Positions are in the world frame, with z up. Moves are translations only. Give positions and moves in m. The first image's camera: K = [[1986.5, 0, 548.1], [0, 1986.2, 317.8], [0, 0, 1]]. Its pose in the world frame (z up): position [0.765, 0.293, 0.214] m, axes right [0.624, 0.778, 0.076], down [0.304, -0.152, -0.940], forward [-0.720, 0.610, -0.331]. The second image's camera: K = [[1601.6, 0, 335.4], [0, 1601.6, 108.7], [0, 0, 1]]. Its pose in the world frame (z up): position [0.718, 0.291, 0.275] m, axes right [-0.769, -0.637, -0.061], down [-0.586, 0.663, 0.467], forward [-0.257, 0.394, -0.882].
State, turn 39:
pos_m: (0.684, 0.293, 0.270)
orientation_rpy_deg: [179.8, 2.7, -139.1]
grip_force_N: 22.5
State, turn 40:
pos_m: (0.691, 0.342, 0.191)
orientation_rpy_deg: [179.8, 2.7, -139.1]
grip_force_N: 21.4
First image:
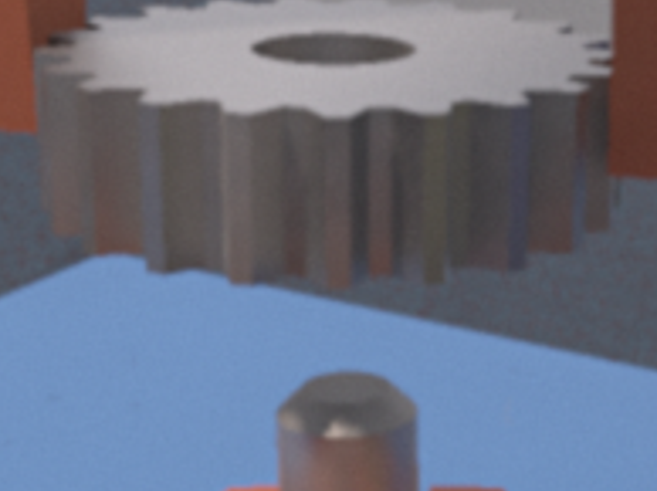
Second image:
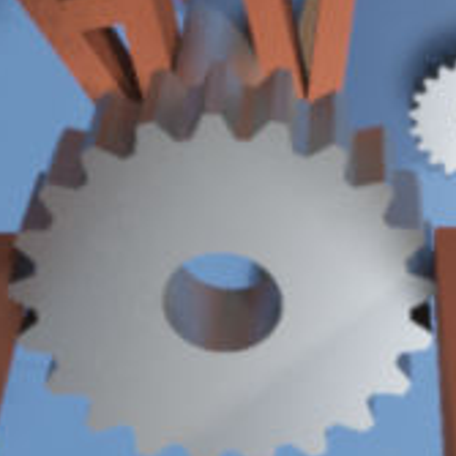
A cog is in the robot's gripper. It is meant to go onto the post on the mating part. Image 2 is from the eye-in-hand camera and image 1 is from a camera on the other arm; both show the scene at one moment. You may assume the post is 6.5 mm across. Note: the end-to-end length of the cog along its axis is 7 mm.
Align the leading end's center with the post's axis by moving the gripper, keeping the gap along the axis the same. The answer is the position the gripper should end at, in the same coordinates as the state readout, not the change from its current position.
(0.694, 0.340, 0.191)

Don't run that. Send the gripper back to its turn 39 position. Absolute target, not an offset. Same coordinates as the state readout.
(0.684, 0.293, 0.270)

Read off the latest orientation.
[179.8, 2.7, -139.1]

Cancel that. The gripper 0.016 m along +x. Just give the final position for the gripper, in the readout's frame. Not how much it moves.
(0.707, 0.342, 0.191)
